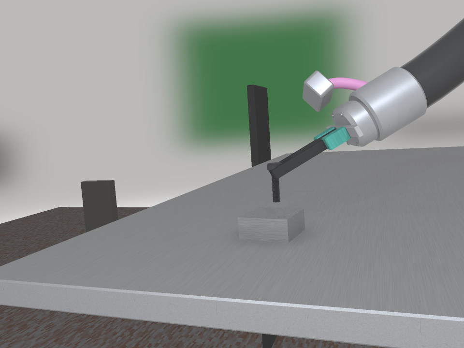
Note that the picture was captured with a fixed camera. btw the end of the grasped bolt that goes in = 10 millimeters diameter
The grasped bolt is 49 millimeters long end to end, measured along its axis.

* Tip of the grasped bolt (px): (276, 201)
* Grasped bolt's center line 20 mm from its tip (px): (275, 186)
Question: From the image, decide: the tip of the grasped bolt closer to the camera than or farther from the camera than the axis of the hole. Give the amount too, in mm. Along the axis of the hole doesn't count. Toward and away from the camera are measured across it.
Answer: Can't tell exactly from this view: probably between 24.0 mm closer and 0.0 mm. I'd look again from closer, or from another side.
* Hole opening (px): (281, 216)
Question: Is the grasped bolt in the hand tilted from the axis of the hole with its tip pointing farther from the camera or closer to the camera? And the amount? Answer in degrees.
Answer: Can't tell exactly from this view: somewhere between 17° closer and 11° farther. I'd look again from closer, or from another side.
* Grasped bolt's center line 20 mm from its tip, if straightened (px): (275, 186)
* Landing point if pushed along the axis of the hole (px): (277, 218)
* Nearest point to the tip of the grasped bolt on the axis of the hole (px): (280, 200)
